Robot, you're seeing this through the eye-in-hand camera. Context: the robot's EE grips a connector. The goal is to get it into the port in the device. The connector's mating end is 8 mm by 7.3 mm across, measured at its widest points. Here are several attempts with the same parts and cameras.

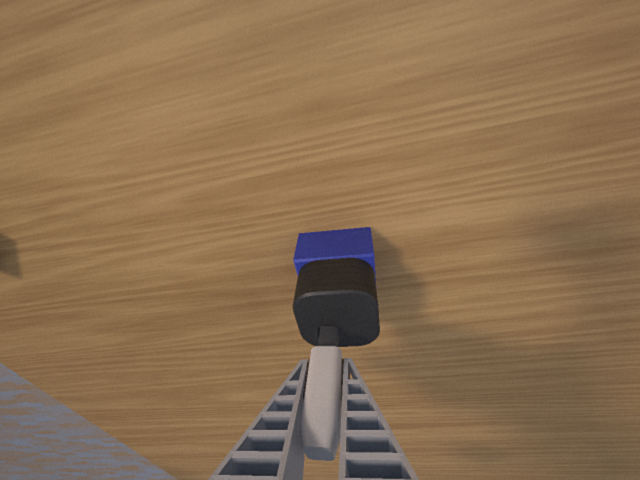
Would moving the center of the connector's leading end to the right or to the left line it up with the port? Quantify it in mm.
2.7 mm left
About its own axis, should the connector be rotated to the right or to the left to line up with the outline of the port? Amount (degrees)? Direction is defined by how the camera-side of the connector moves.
0°
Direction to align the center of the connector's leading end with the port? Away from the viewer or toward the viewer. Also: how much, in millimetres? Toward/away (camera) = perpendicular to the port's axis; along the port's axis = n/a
2.5 mm away
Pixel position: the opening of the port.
(323, 333)

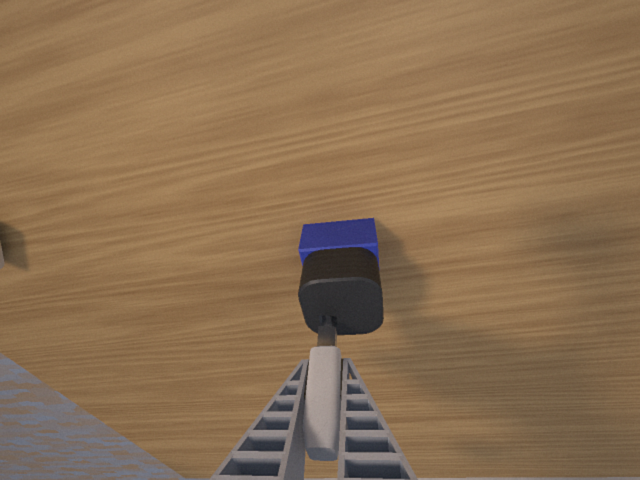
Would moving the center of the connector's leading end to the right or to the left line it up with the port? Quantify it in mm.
0.0 mm
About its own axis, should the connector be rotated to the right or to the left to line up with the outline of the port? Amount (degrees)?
0°
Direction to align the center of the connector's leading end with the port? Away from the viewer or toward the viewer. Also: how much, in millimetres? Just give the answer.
0.0 mm
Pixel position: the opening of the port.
(328, 321)

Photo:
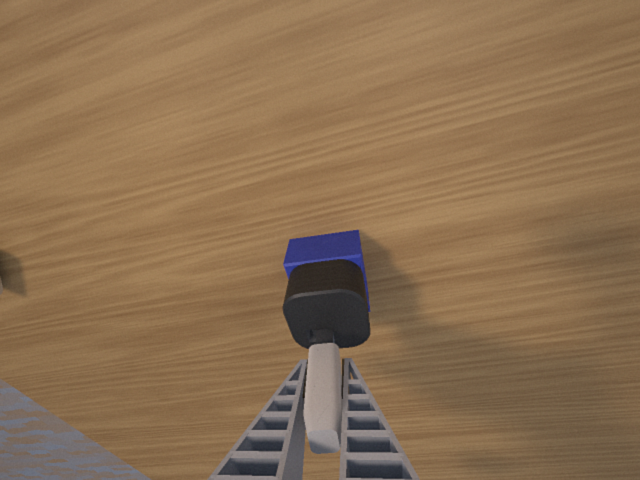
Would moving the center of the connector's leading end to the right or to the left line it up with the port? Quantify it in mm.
4.7 mm left
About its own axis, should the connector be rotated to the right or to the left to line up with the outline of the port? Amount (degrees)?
3° left
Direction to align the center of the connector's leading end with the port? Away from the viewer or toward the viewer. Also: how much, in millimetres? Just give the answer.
1.4 mm away
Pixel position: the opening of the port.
(315, 335)

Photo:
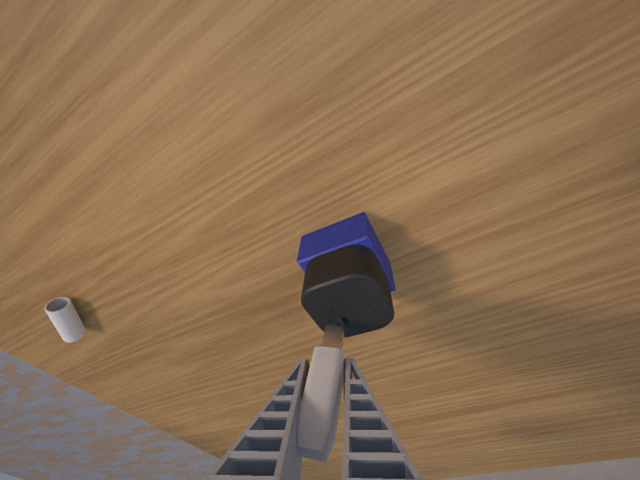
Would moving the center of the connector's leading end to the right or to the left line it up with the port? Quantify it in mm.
2.3 mm right
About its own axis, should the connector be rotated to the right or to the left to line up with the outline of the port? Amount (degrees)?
19° left
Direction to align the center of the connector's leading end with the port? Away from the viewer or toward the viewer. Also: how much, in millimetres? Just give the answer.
3.0 mm away
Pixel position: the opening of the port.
(340, 323)

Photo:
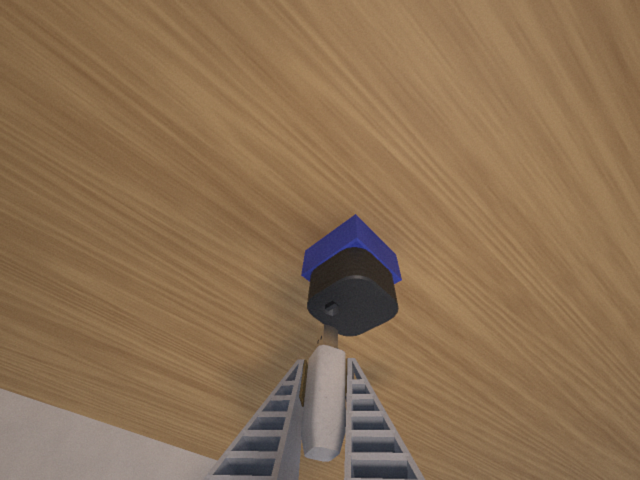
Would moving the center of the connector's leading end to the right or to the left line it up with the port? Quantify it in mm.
1.1 mm right
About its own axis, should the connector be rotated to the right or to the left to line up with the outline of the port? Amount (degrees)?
24° right
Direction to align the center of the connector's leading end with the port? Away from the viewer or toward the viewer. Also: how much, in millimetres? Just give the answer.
1.3 mm toward
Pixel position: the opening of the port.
(331, 308)

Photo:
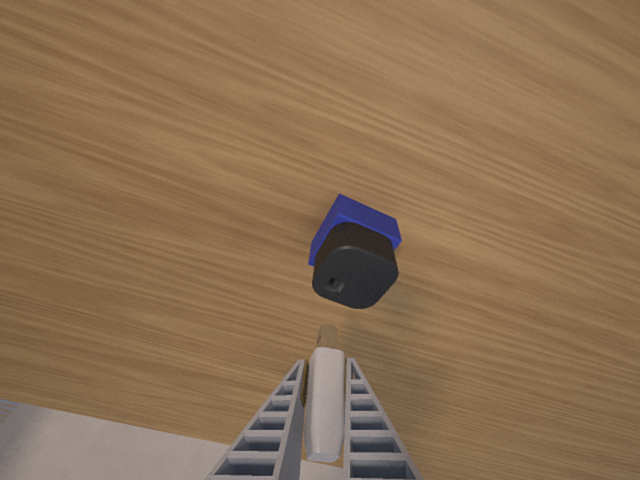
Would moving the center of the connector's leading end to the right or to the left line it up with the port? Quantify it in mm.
2.6 mm right
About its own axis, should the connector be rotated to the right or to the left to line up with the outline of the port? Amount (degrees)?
10° right
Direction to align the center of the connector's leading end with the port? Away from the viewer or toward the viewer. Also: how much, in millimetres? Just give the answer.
4.1 mm toward
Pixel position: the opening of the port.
(335, 285)

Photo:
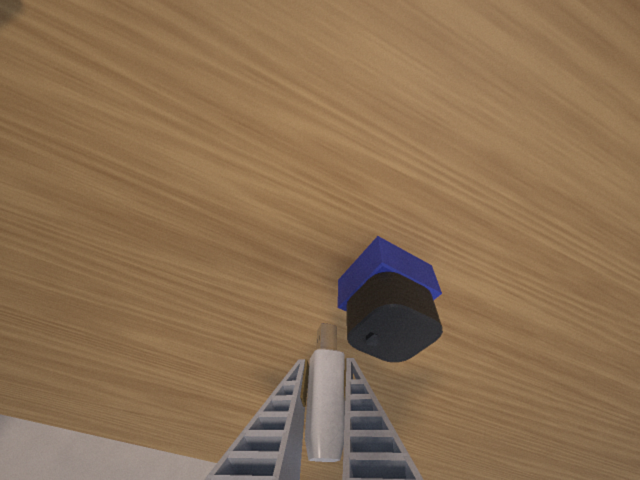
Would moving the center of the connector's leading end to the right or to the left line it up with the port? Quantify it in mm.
20.0 mm right
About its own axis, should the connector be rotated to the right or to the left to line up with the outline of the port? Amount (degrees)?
16° right
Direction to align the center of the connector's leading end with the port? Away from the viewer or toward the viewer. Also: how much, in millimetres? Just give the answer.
12.4 mm away
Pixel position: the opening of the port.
(372, 339)

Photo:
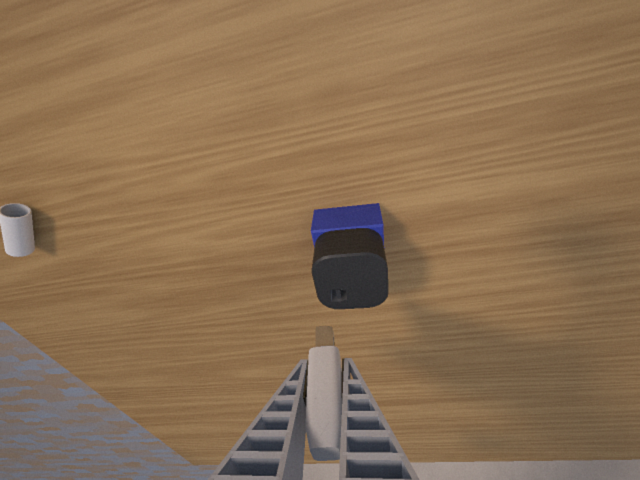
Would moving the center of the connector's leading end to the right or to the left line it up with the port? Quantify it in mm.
5.6 mm right
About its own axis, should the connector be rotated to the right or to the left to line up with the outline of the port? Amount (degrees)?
0°
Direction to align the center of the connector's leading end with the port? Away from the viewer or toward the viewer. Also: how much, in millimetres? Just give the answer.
0.5 mm away
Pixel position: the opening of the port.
(338, 295)
